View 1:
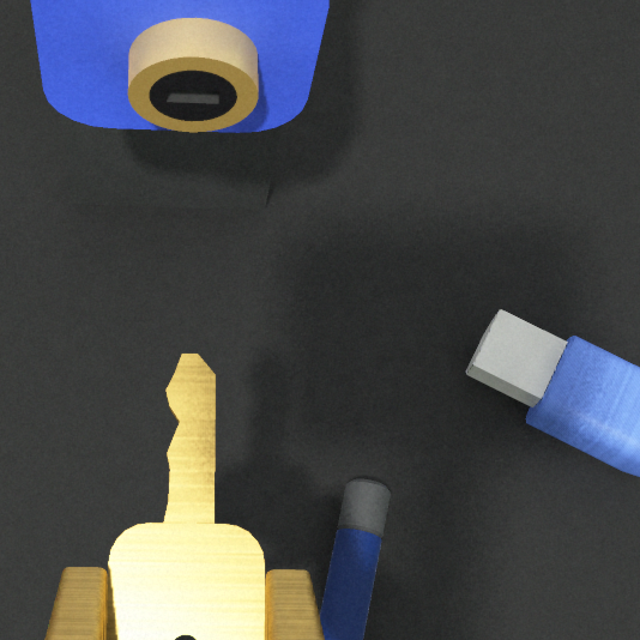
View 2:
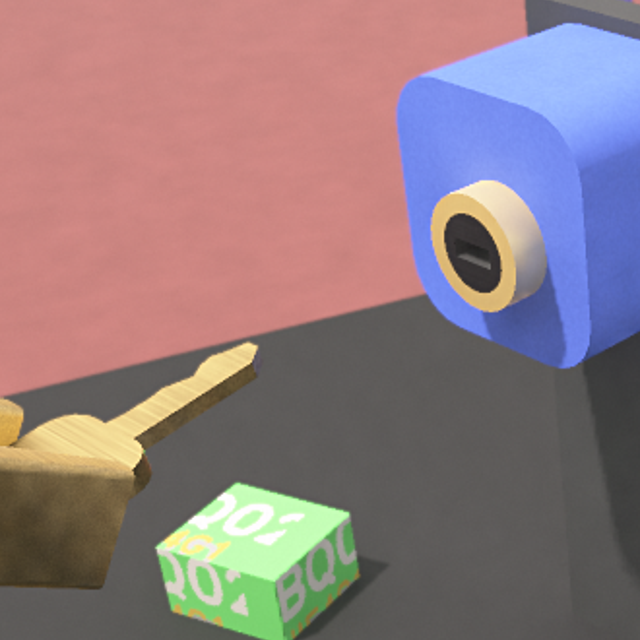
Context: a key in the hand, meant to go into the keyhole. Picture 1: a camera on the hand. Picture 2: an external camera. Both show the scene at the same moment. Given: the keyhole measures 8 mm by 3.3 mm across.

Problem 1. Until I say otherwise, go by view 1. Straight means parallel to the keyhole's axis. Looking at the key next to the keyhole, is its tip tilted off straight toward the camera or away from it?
Its tip is tilted off toward the camera.
